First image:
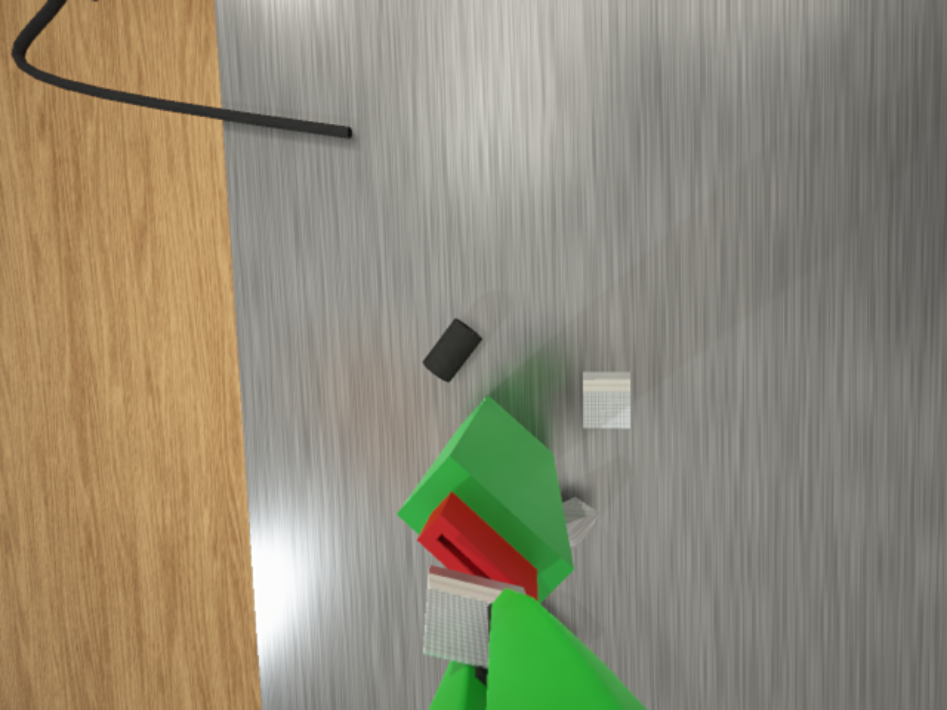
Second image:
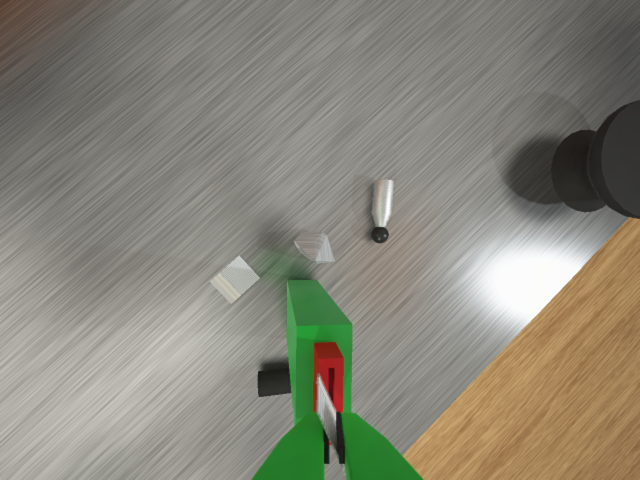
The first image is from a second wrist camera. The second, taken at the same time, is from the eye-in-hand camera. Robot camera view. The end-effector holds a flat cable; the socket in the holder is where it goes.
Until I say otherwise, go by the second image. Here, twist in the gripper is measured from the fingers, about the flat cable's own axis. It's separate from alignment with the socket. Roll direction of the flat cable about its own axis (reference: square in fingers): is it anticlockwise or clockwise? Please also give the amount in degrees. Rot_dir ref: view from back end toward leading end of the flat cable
anticlockwise, 25 degrees
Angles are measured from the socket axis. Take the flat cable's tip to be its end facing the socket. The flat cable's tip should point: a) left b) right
a
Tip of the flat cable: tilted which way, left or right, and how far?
5° to the right
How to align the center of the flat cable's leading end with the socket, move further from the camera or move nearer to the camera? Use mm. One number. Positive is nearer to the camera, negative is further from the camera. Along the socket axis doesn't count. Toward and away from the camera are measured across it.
0
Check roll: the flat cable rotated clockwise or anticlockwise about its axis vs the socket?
anticlockwise
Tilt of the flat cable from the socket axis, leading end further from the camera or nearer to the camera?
further
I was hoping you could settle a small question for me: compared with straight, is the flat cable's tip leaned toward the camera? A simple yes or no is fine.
No
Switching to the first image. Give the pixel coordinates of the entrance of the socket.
[476, 571]
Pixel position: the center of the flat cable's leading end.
[476, 577]
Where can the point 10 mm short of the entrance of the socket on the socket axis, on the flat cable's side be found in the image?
[471, 595]
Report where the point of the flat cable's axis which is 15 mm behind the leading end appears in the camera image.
[481, 615]
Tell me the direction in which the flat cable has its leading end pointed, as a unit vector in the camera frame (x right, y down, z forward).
[-0.07, -0.04, 1.00]
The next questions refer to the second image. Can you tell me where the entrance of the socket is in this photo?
[330, 401]
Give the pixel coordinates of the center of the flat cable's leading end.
[332, 404]
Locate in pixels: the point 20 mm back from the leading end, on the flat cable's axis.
[334, 433]
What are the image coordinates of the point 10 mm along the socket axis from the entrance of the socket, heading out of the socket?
[336, 418]
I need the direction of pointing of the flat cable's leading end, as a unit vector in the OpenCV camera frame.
[0.00, 0.10, 0.99]
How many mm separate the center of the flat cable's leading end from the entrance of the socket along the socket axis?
2 mm
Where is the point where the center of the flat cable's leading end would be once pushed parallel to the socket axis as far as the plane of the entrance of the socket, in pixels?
[330, 400]
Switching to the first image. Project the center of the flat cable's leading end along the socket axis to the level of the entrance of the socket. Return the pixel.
[477, 572]
